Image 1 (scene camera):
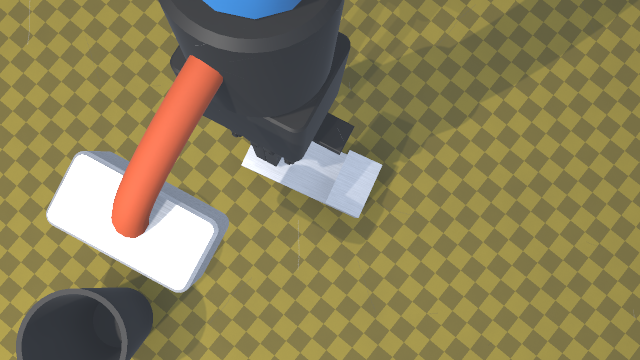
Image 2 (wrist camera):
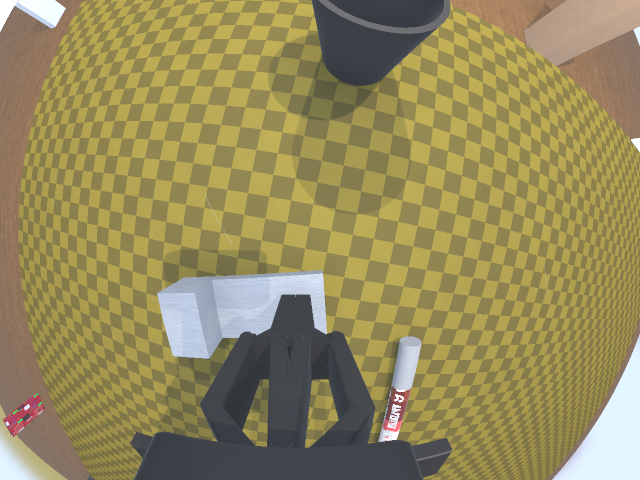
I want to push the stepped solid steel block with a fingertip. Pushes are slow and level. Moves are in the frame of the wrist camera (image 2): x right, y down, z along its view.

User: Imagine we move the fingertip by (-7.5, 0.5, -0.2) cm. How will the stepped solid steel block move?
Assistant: It slides along with almost no turn.
